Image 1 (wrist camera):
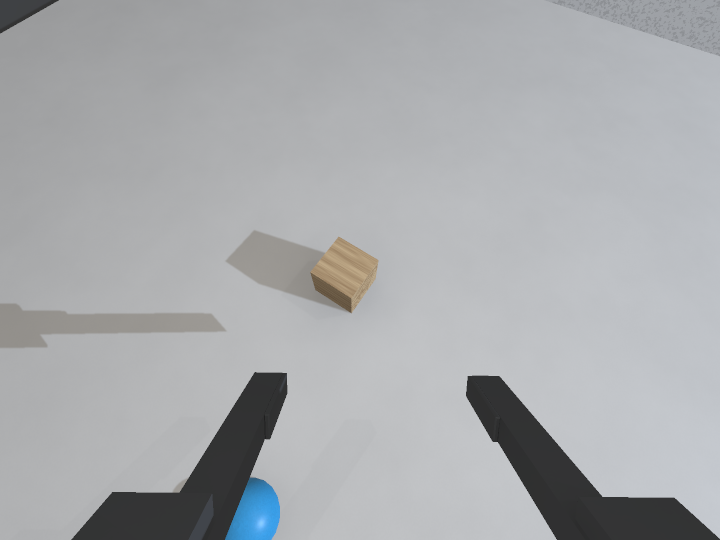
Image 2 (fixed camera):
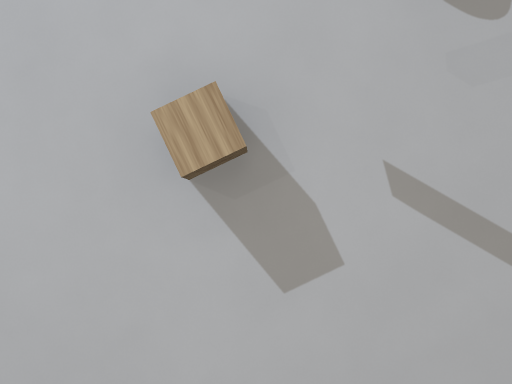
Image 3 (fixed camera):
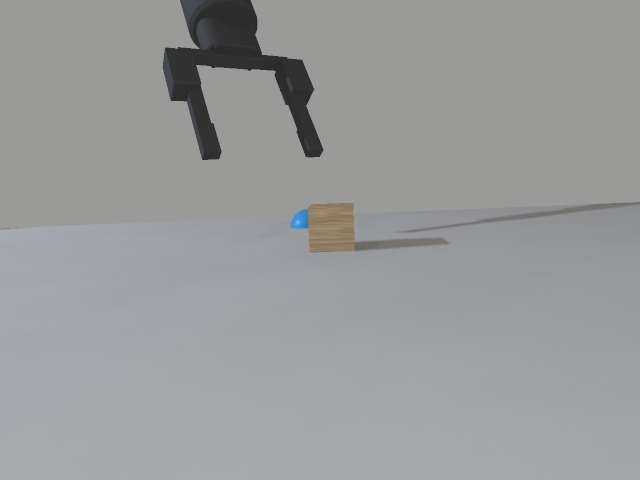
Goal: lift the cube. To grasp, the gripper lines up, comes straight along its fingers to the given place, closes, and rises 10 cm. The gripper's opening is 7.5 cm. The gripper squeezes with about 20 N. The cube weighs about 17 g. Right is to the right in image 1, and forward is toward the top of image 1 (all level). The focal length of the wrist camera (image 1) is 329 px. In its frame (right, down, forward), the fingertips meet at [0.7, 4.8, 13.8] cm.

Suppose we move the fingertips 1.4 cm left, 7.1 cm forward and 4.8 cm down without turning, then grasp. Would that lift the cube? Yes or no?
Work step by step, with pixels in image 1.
Open fingertips: [289, 273] and [406, 275]
Their height above the table: 2.1 cm
Way in: clear.
The fingers overlap it by 1.4 cm from their tips.
Width at the pads: 3.9 cm
Once gripped, the pads press on it about 10° from head-on.
Weight: about 17 g
Center of mass: [345, 275]
The pads can hold that.
Answer: Yes

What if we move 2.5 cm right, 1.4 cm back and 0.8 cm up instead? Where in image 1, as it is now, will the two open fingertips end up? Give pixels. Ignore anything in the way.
[345, 420] and [542, 422]
